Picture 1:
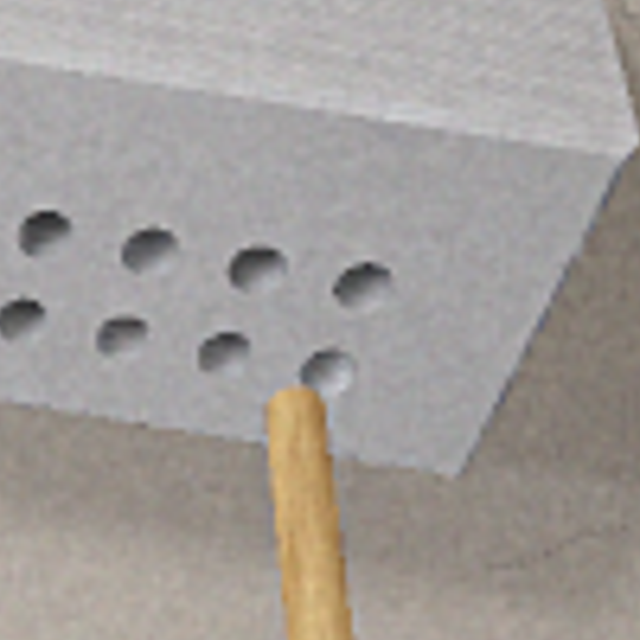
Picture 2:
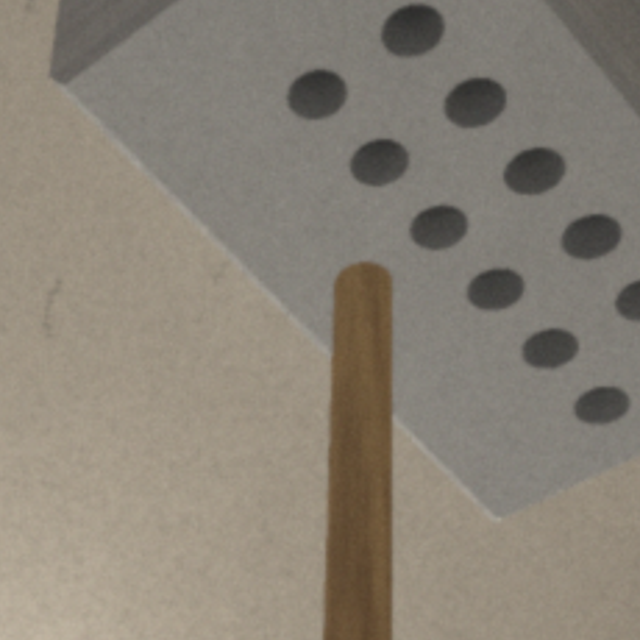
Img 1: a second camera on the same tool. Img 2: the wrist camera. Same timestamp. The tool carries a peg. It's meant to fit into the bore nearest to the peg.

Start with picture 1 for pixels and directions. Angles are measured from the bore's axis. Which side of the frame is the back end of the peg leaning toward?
Right
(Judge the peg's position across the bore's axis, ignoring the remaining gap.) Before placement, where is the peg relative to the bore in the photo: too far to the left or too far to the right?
It's too far to the right.
